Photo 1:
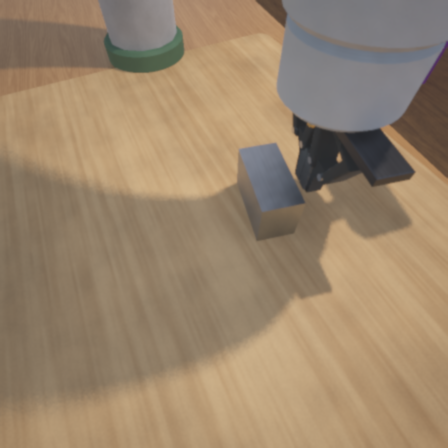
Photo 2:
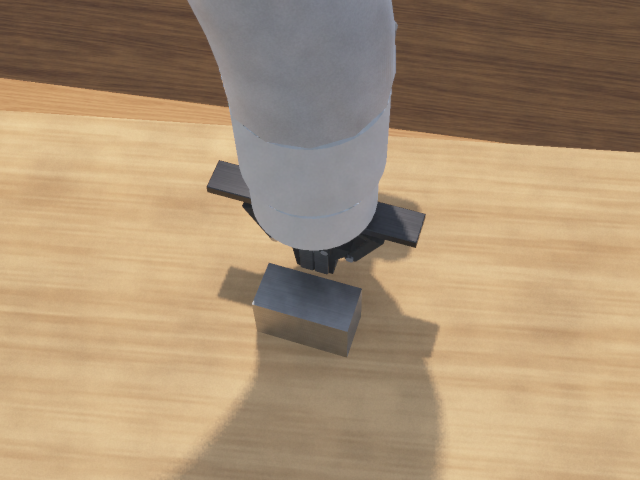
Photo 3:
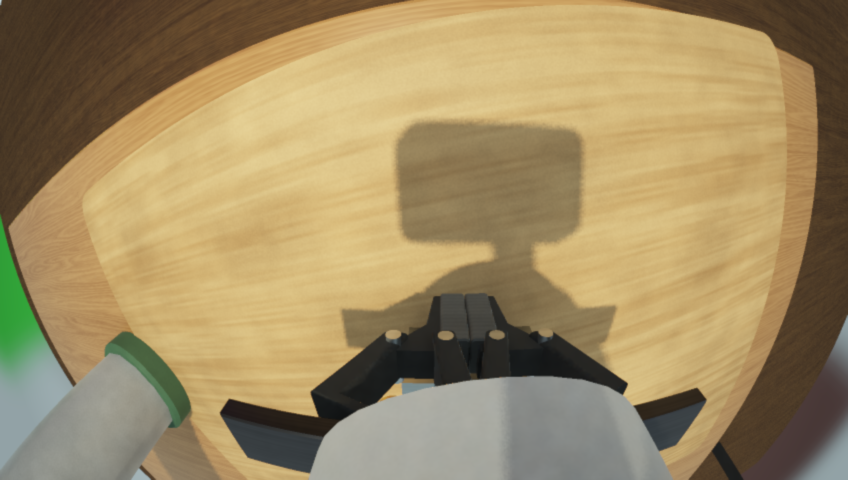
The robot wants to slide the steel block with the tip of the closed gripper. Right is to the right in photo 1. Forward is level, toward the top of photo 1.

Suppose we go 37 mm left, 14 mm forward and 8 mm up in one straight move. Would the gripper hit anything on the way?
Yes
